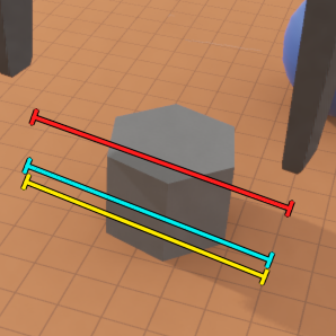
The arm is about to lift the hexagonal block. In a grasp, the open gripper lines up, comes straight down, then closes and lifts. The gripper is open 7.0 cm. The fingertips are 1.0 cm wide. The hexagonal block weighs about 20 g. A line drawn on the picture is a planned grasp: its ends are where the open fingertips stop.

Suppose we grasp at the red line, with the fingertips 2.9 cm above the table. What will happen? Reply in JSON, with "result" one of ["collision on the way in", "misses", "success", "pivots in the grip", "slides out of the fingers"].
{"result": "misses"}
